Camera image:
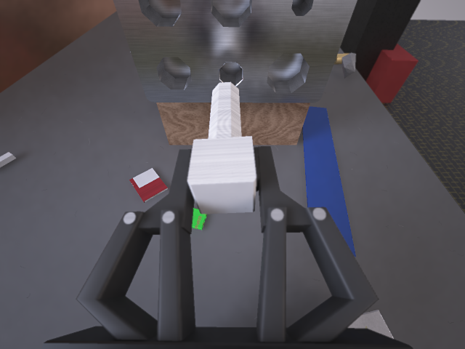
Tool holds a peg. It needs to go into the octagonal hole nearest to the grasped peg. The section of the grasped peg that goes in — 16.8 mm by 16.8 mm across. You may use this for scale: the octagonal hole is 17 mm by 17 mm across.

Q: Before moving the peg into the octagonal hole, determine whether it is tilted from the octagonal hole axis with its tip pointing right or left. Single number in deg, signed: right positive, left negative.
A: 0
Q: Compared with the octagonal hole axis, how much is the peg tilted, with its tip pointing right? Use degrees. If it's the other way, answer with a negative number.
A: 0
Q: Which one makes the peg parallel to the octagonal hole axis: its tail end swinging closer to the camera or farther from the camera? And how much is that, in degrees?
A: 1 degree closer
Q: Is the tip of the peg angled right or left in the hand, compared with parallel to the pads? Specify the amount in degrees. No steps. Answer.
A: 1 degree left
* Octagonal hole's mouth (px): [231, 74]
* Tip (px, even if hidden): [226, 94]
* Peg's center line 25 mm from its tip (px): [225, 118]
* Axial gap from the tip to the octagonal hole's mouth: 27.0 mm
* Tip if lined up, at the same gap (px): [231, 94]
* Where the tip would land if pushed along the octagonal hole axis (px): [226, 74]
